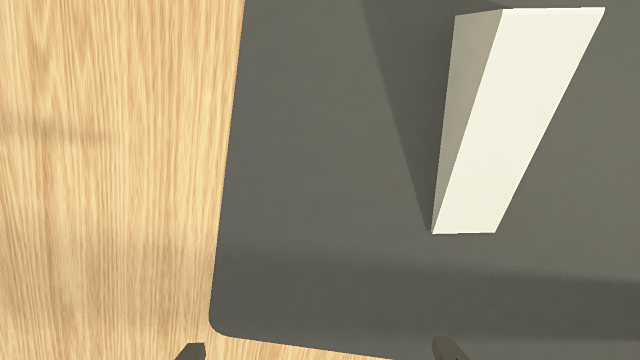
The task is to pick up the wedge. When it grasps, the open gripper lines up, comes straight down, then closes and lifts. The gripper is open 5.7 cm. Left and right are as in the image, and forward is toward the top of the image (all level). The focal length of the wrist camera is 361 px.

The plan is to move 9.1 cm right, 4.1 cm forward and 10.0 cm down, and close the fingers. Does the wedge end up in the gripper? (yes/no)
yes

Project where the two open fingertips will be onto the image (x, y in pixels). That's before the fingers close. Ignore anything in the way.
[447, 107] and [568, 105]
